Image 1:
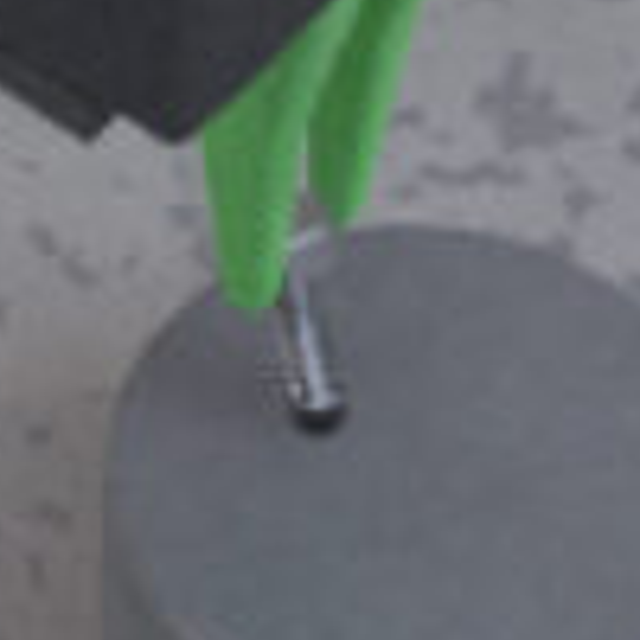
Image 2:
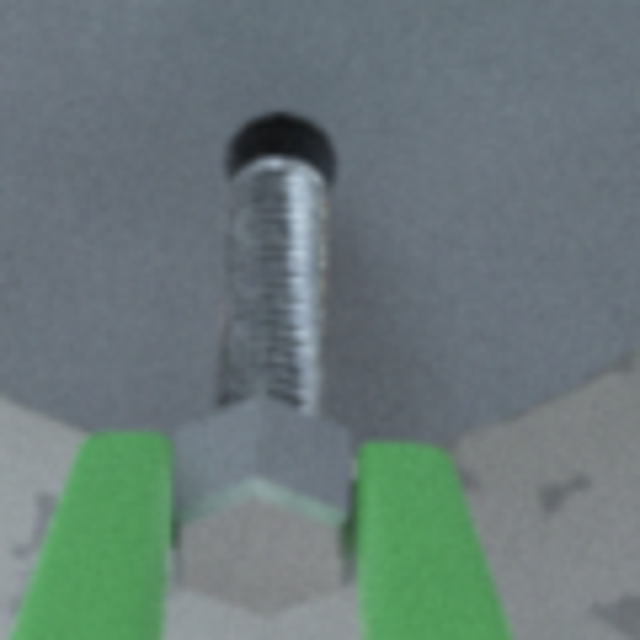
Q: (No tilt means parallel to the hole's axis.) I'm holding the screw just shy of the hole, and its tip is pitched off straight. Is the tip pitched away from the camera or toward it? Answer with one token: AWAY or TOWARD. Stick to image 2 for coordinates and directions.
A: TOWARD
